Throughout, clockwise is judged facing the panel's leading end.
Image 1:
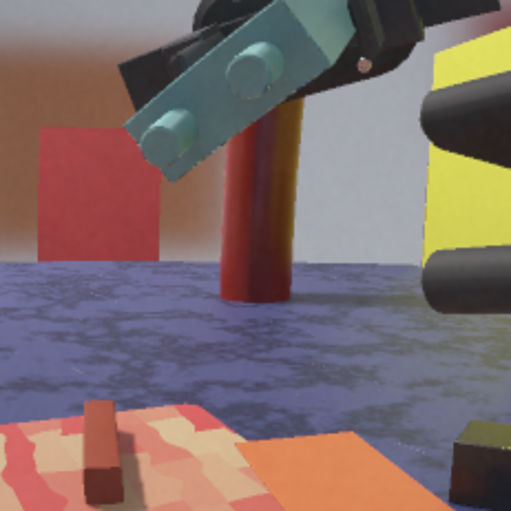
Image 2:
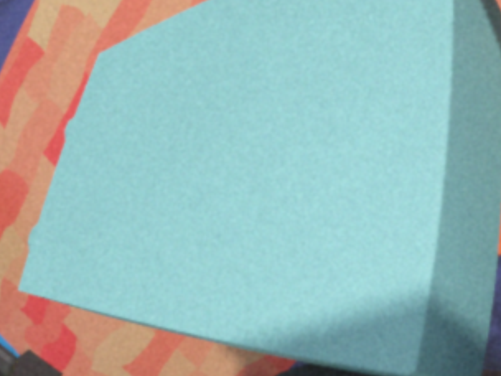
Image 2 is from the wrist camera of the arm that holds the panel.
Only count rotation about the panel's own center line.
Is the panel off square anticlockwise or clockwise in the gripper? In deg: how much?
19° anticlockwise

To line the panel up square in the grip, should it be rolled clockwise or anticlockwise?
clockwise

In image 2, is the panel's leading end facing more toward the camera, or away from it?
away
